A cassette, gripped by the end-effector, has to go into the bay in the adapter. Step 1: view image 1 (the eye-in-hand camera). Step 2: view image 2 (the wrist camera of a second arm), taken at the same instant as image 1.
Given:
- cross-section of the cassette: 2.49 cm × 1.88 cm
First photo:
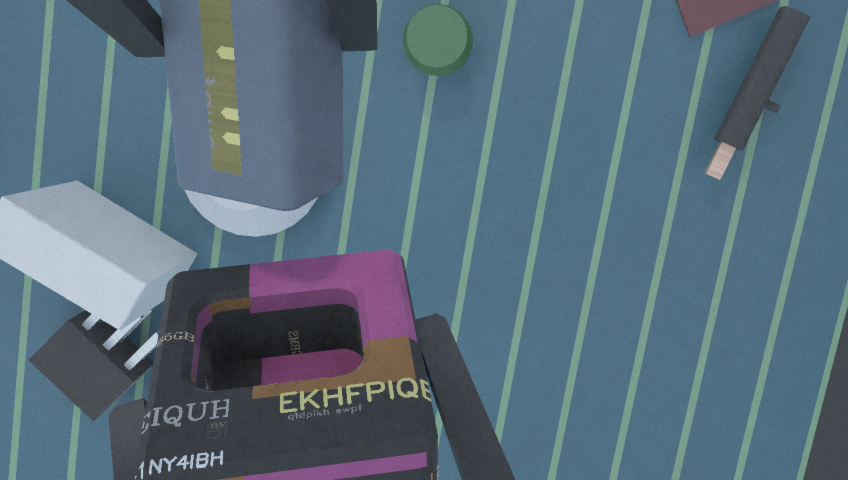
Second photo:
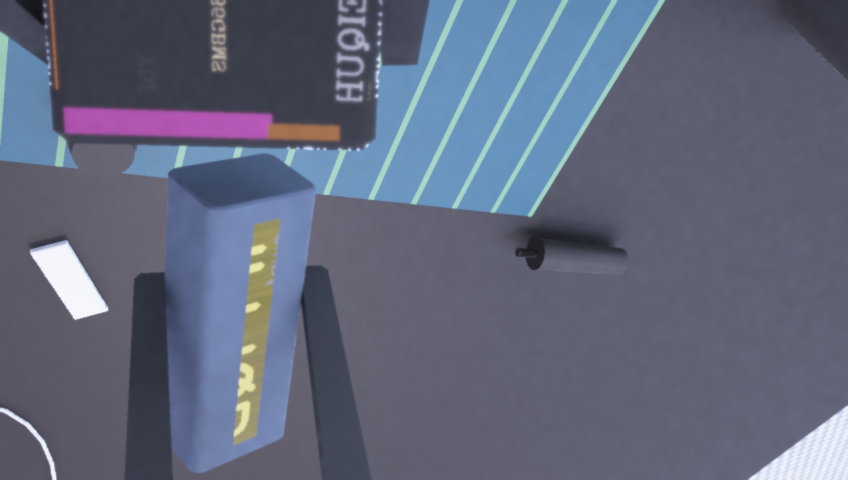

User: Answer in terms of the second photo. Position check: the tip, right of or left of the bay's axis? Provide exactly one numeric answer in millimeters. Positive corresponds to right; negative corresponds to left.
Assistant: +1.1
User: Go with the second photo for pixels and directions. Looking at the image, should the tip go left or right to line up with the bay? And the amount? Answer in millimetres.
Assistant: Left, 1.1 mm
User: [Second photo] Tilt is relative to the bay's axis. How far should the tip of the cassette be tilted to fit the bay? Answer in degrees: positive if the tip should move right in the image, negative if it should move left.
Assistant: -4°
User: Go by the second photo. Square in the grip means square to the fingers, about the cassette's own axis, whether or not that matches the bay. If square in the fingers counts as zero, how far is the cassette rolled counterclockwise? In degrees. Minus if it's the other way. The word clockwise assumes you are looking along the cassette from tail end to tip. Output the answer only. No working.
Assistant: -26
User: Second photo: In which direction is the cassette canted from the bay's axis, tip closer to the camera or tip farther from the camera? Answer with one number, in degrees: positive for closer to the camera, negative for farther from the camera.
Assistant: +13
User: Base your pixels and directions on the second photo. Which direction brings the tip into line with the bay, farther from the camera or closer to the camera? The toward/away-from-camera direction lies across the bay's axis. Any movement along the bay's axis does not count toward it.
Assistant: Closer
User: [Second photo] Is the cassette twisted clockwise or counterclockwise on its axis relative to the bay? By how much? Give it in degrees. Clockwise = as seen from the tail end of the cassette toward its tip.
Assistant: Clockwise, 34°
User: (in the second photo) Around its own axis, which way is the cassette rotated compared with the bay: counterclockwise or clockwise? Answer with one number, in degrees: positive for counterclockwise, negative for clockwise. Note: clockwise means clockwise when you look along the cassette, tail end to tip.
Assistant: -34
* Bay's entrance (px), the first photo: (277, 330)
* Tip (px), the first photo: (262, 184)
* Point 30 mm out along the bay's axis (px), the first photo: (249, 180)
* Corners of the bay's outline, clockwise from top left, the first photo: (197, 297), (355, 280), (365, 367), (186, 388)
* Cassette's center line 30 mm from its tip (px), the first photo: (252, 10)
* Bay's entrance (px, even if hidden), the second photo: (237, 117)
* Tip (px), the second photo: (243, 178)
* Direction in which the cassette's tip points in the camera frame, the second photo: [0.18, -0.86, -0.47]
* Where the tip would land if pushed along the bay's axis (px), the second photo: (243, 99)
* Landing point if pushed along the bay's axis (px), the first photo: (274, 253)
